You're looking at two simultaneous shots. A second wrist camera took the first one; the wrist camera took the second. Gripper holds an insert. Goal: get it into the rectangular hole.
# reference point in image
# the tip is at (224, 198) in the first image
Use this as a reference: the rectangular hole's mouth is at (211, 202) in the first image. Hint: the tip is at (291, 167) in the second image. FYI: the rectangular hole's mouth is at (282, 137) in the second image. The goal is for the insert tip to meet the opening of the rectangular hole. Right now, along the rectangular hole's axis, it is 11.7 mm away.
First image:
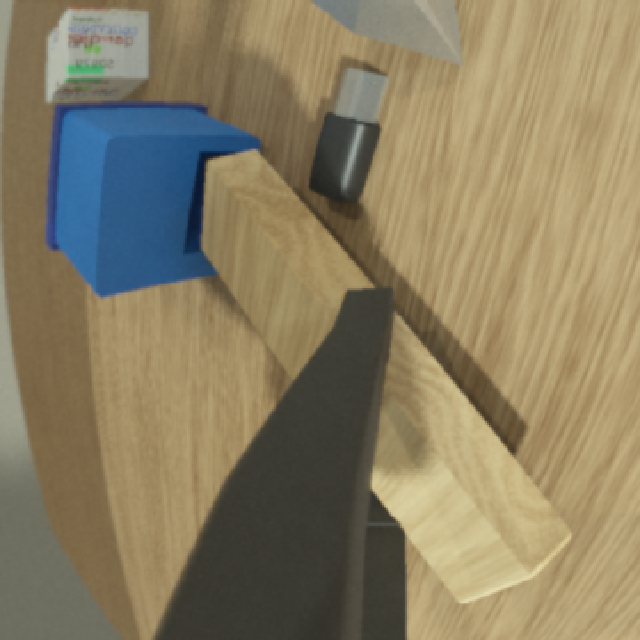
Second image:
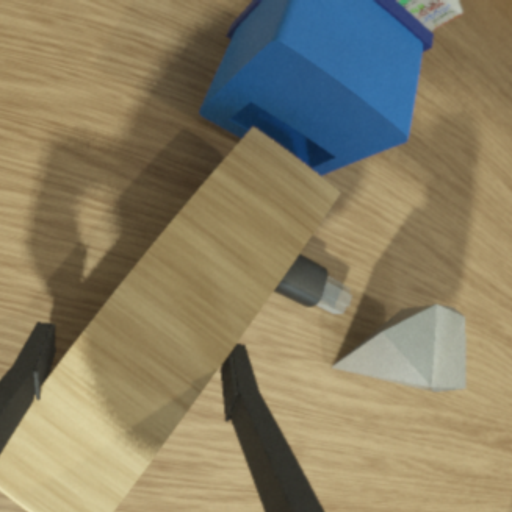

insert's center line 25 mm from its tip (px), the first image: (260, 245)
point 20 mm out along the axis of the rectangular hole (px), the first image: (241, 222)
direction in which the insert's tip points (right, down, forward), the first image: [-0.60, -0.78, 0.18]
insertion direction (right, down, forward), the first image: [-0.73, -0.58, 0.36]
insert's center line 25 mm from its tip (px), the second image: (255, 213)
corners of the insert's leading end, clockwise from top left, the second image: (256, 128), (338, 189), (321, 205), (246, 148)
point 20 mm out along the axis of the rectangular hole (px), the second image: (268, 180)
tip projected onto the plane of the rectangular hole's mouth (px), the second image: (299, 143)
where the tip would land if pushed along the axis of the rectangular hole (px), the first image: (207, 188)
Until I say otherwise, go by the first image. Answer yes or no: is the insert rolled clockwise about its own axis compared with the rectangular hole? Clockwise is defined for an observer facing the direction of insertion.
no
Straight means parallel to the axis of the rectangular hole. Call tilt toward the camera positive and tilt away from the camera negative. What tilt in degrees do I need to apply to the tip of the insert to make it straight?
-8°
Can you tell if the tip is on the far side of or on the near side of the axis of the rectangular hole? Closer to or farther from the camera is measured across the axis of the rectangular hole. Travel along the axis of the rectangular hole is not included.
near side
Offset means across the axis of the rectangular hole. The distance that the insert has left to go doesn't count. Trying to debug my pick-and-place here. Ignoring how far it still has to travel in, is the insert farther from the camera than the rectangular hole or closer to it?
Closer
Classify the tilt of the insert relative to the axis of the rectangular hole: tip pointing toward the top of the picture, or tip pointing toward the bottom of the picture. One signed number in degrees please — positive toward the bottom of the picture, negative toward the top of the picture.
-15
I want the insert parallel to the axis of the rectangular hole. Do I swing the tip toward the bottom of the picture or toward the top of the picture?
down
